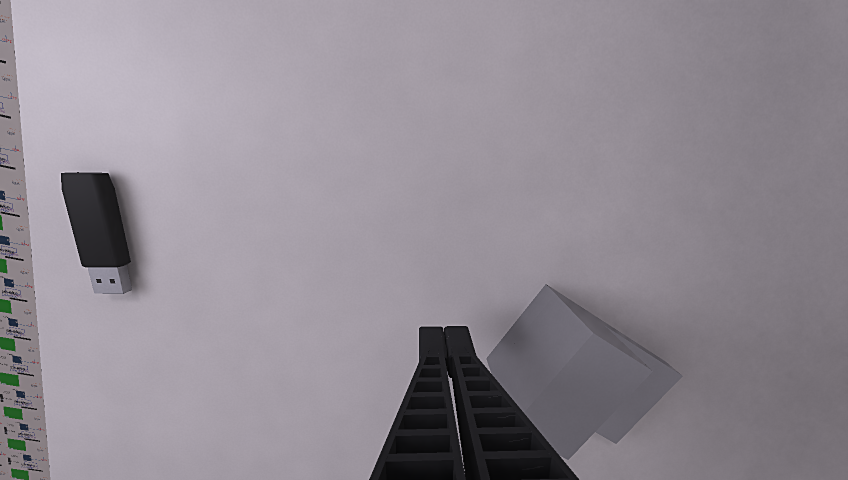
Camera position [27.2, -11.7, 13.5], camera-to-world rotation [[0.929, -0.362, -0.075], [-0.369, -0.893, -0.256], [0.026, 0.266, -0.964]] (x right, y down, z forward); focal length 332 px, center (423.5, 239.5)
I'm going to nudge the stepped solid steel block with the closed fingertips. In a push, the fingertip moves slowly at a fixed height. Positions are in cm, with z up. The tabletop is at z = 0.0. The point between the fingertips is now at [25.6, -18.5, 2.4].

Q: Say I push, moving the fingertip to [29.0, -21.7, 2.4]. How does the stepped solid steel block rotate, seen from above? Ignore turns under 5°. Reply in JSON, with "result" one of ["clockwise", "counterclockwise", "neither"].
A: {"result": "neither"}

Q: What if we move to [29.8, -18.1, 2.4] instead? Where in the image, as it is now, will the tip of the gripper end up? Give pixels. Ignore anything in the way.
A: [545, 287]

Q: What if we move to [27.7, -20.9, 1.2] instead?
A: [506, 350]
